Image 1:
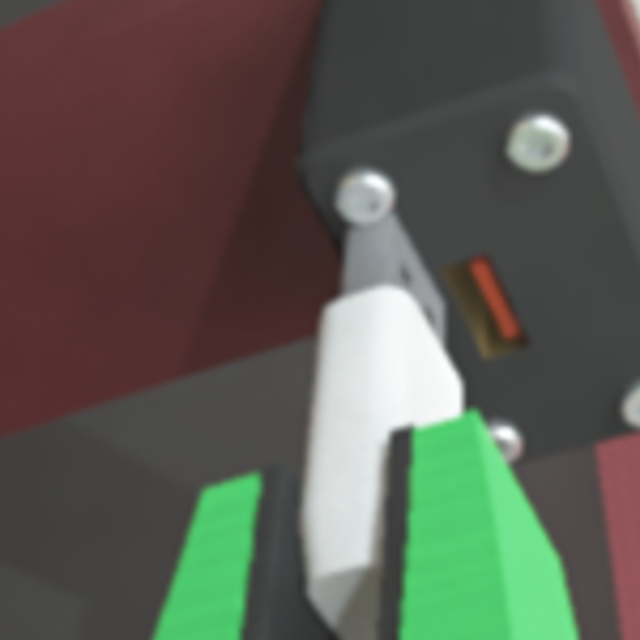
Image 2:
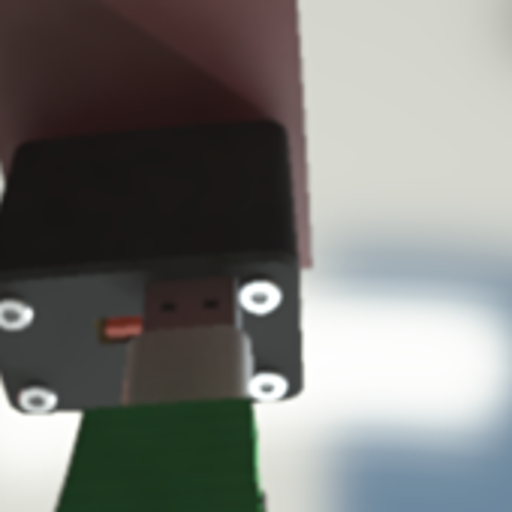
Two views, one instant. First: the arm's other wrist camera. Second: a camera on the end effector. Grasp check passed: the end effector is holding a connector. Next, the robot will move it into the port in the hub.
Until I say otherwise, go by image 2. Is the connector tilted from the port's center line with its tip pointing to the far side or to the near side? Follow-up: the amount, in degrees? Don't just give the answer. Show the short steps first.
If it were straight, the connector would be seen about 38° from end-on
It's seen about 38° from end-on
Its rear end leans 38 - 38 = 0°
Answer: 0°

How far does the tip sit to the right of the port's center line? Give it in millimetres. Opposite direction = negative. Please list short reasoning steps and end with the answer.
Tip at (193, 291), port at (140, 329)
Gap along the axis ≈ 0.1 mm
Pushed straight in, it lands at (193, 291)
Its miss has a component of 49.6 px right
Scale that way ≈ 7.5 px/mm
Offset = 49.6 / 7.5 = 6.6 mm
Answer: 6.6

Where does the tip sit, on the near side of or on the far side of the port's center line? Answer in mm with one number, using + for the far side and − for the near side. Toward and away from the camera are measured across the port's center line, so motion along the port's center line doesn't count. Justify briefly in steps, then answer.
Image 2: tip at (193, 291), port at (140, 329)
Image 1: tip at (396, 266), port at (486, 308)
Let g be the gap along the axis, d the offset away from image 2's camera, and s the offset to the right in image 2
s ≈ 6.6 mm
In image 2 it looks -5.6 mm out along the axis: 0.65 g + 0.76 d - 0.03 s = -5.6
In image 1 it looks -8.2 mm across the axis (right is positive): 0.99 d - 0.16 s = -8.2
Solving: g = 0.1 mm, d = -7.2 mm
Answer: -7.2
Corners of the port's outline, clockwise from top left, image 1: (439, 267), (487, 253), (532, 346), (486, 359)
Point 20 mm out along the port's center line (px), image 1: (489, 458)
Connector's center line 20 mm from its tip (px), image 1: (389, 415)
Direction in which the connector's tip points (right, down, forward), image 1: [0.04, -0.76, 0.65]
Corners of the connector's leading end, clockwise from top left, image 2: (145, 282), (236, 274), (240, 301), (150, 308)
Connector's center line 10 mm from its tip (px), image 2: (190, 341)
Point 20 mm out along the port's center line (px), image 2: (129, 434)
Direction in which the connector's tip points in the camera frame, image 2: [0.04, -0.76, 0.65]
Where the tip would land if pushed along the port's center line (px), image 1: (397, 265)

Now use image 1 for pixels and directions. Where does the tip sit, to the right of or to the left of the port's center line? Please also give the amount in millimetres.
Left, 8.5 mm

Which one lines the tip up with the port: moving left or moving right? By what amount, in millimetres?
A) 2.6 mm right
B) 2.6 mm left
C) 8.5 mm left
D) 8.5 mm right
D
